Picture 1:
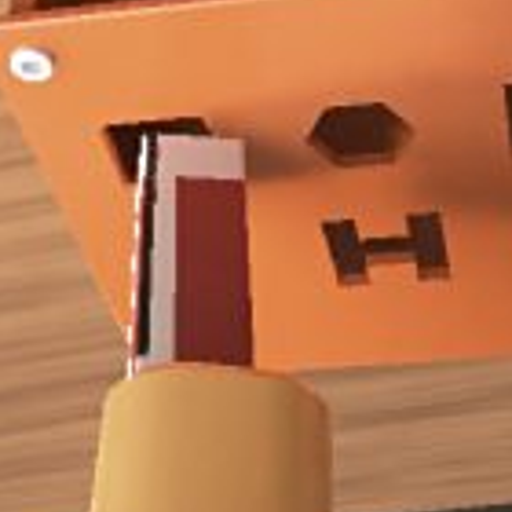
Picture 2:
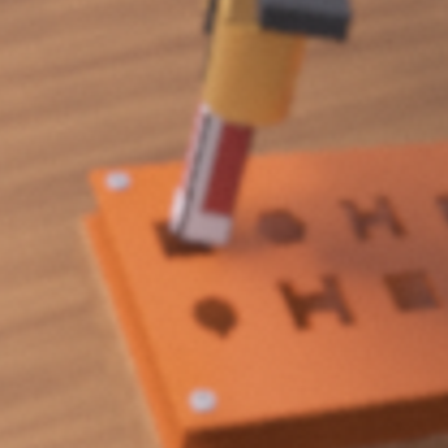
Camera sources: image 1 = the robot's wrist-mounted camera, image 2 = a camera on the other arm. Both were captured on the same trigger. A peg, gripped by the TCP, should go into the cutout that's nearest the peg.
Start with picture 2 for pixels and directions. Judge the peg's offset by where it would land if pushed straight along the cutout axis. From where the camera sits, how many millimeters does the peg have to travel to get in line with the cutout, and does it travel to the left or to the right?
3.1 mm, to the left
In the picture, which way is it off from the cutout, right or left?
right
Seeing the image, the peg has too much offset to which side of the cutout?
The right
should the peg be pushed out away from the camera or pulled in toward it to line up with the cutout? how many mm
pulled in toward the camera, 1.5 mm
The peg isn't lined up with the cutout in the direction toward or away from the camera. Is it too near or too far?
Too far
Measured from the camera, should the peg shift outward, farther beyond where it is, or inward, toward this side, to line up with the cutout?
Inward
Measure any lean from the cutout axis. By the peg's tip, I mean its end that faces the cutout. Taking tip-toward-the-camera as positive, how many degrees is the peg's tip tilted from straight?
11.4 degrees
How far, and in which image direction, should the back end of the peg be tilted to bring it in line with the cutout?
1.9° to the left
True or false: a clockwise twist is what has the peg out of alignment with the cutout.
True
